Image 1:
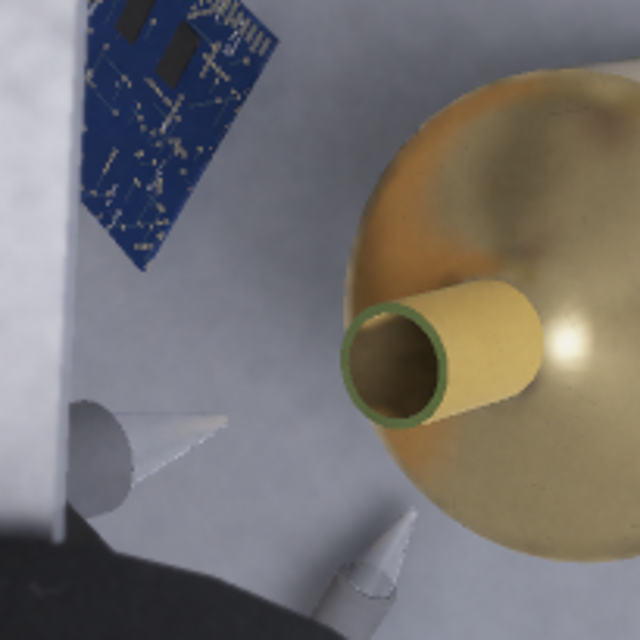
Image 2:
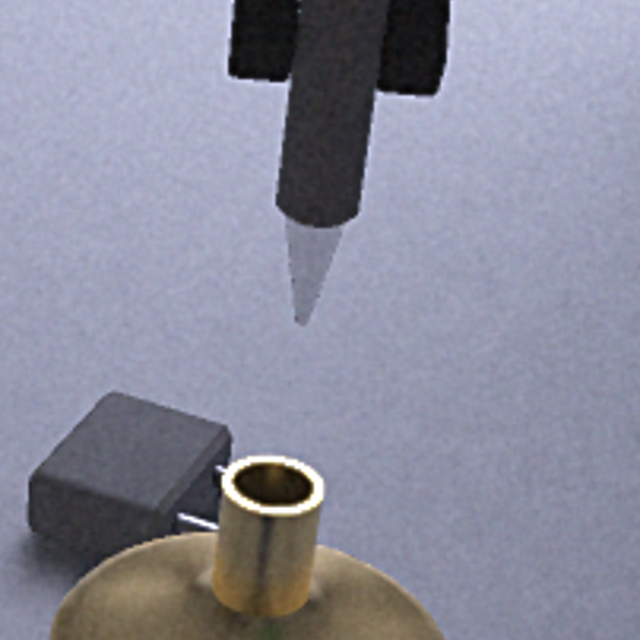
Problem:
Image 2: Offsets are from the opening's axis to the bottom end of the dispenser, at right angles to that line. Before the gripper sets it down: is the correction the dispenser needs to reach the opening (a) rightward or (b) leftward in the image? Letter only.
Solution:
b
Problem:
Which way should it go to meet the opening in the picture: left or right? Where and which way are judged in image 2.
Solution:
Left
